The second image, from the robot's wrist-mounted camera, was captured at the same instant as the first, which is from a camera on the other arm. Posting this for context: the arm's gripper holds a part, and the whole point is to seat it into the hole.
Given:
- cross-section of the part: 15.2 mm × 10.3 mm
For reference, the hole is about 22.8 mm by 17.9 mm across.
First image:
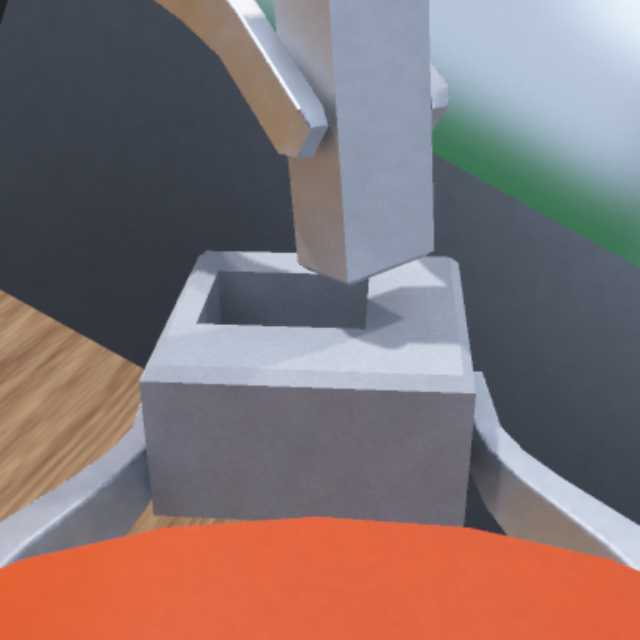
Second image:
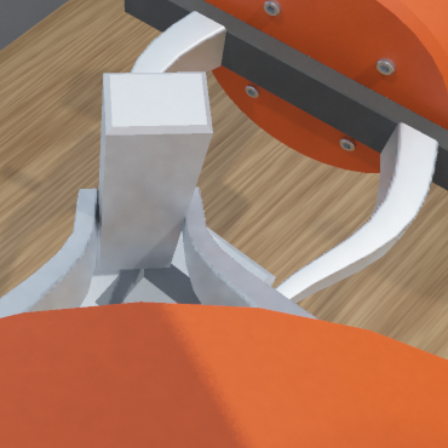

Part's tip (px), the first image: x=366, y=263
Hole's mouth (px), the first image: x=287, y=298
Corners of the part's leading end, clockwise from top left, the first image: x=307, y=269, x=382, y=242, x=424, y=256, x=349, y=285
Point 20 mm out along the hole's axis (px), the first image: x=284, y=159
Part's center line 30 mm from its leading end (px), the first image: x=353, y=26
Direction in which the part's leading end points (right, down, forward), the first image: [0.08, 0.88, 0.46]
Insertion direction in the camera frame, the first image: [0.00, 0.87, 0.49]
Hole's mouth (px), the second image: x=160, y=303
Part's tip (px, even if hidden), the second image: x=133, y=247
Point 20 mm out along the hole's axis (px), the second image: x=165, y=268
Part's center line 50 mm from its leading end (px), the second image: x=151, y=139
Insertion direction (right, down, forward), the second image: [-0.05, 0.51, 0.86]
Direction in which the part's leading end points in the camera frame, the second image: [-0.09, 0.45, 0.89]
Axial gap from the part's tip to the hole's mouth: 7.3 mm
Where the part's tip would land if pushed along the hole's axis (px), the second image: x=132, y=260
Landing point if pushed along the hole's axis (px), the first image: x=365, y=312

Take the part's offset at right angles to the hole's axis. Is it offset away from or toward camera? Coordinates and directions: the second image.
Away

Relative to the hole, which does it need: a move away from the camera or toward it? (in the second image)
toward

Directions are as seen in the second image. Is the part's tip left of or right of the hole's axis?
Left

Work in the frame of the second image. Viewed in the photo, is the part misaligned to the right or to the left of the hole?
Left

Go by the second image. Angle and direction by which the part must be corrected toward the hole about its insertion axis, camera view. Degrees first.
43° clockwise

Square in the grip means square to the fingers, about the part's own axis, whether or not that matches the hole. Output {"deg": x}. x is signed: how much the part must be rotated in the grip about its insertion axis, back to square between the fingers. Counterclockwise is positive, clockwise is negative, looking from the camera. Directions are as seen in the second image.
{"deg": -3}

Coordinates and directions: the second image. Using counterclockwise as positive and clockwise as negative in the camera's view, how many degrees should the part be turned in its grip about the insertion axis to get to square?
-3°

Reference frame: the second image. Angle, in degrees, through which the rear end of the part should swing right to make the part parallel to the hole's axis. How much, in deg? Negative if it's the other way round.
-3

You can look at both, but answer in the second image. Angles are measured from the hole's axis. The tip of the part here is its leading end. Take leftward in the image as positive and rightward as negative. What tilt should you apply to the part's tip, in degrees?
-3°

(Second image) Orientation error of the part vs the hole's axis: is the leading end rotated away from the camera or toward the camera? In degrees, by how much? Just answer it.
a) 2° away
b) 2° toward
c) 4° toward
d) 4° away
d

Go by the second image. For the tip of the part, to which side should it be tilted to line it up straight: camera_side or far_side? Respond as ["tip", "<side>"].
["tip", "camera_side"]

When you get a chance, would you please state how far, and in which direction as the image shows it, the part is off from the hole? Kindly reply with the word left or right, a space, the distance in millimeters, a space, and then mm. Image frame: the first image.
right 10.9 mm

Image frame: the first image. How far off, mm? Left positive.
-10.9 mm
